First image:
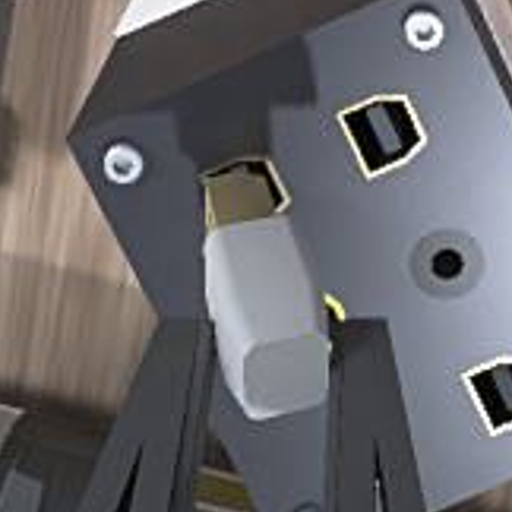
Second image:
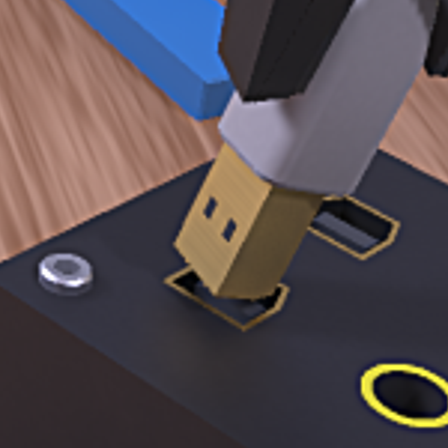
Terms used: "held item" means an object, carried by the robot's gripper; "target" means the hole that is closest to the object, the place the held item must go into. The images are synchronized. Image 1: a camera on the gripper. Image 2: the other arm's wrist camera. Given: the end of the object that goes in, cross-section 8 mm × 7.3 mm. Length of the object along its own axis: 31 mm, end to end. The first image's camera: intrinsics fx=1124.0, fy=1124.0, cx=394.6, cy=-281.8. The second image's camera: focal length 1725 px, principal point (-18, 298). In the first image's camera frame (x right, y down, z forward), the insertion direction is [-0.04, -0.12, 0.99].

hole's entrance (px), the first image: (246, 192)
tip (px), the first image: (235, 202)
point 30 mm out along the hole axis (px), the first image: (218, 359)
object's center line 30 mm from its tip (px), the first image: (284, 368)
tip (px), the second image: (225, 275)
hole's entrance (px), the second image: (232, 288)
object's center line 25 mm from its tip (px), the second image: (351, 32)
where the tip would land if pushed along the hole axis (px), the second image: (221, 291)
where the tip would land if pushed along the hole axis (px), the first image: (236, 194)
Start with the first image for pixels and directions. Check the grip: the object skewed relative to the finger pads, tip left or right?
left
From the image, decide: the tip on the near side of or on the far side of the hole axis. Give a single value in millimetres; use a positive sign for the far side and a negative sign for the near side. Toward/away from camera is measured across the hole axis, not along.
0.4
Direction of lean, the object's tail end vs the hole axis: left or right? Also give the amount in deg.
right, 15 deg
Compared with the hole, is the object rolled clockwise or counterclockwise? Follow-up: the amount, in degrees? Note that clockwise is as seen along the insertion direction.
clockwise, 23 deg
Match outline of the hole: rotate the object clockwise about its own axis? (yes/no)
no
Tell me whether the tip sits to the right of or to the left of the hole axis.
left
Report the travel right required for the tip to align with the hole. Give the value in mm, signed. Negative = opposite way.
1.2
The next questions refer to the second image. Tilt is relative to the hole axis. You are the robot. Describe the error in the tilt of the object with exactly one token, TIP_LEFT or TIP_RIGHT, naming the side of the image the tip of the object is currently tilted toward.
TIP_LEFT
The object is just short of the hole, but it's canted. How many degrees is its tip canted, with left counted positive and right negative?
+13°
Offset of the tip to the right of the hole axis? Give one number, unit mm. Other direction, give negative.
-0.9
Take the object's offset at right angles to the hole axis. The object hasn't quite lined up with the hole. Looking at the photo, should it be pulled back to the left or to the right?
It should be pulled back to the right.
